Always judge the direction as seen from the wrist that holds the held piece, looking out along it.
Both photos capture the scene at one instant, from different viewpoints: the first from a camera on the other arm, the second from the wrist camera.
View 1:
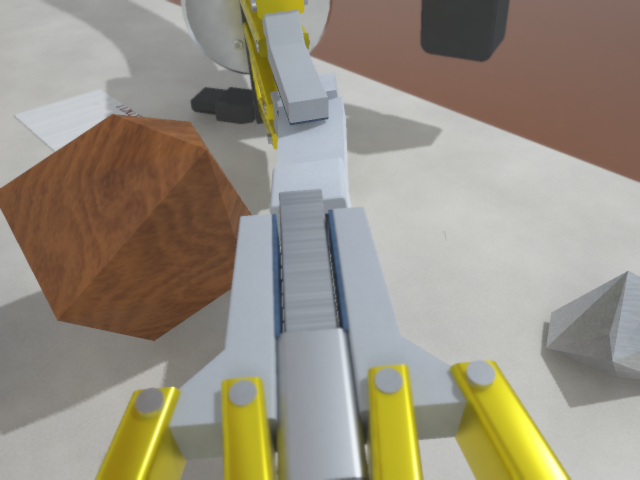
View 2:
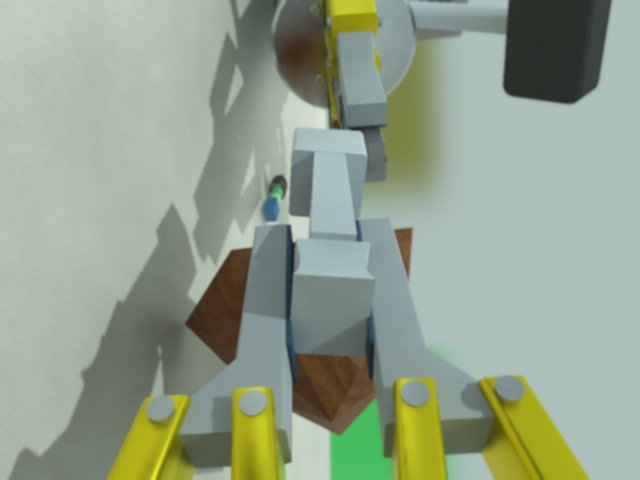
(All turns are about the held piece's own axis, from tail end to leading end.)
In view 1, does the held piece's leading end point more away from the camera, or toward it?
Toward
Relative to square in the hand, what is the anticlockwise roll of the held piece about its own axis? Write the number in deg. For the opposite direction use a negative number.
-8
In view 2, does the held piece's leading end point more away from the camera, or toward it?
Away
